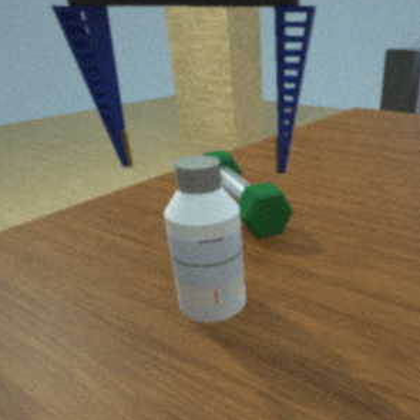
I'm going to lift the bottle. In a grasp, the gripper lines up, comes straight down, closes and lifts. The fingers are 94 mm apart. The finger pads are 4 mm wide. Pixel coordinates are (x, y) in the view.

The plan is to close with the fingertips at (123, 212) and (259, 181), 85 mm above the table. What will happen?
It's held firmly, and lifts cleanly.
